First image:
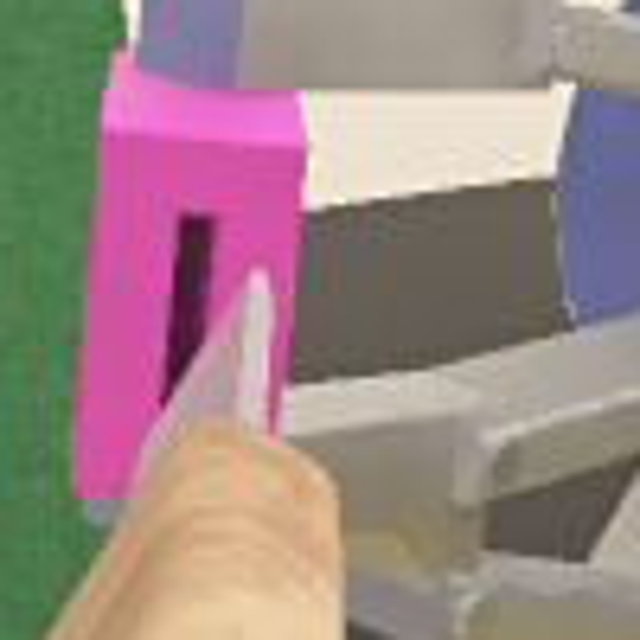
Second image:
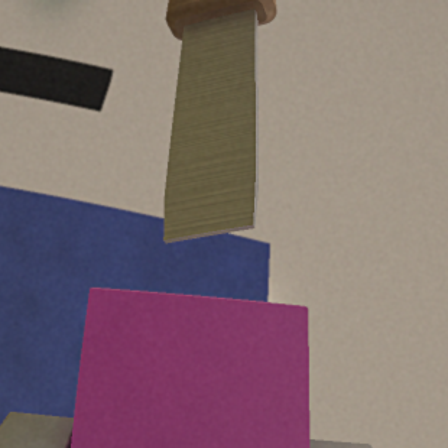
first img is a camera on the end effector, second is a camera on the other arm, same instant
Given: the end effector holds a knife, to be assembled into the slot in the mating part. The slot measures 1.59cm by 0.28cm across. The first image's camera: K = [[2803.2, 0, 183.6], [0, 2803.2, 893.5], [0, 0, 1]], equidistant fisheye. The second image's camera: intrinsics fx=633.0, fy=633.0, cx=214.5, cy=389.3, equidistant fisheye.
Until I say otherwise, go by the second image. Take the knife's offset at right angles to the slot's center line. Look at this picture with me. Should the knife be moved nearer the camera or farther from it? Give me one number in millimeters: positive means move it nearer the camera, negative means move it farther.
-1.3 mm

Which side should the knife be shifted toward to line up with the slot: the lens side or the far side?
the far side

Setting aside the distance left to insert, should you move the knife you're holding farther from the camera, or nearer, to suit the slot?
Farther

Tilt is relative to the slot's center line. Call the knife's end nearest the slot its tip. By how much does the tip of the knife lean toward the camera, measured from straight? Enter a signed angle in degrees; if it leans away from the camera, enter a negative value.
2.3°

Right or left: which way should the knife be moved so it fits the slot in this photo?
left

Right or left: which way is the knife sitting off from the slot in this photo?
right

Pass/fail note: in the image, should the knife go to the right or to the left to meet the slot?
To the left
